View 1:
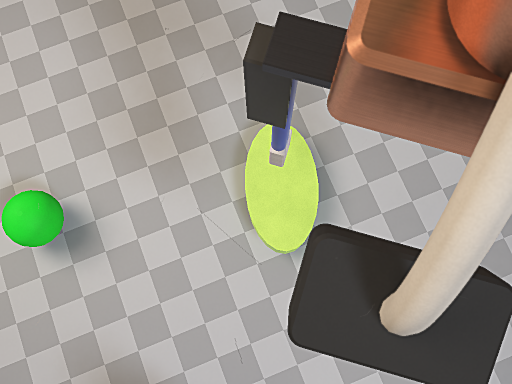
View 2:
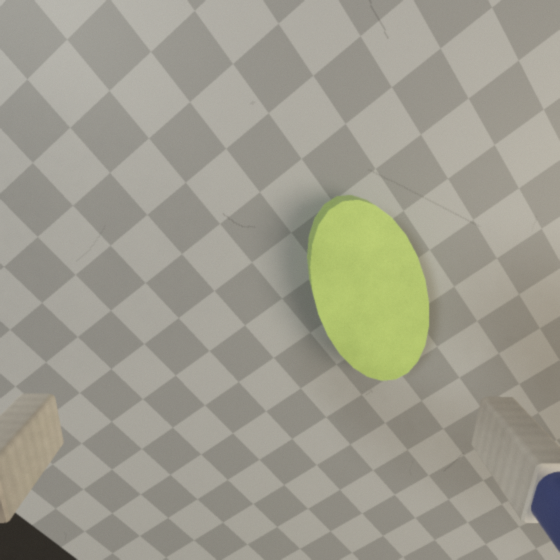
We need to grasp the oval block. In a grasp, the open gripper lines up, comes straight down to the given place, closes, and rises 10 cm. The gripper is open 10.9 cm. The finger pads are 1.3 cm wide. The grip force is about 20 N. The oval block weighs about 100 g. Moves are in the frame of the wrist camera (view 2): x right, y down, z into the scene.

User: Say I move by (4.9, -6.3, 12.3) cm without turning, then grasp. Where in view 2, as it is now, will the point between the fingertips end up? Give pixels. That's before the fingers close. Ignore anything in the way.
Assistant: (361, 234)

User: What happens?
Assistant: It's held firmly, and lifts cleanly.
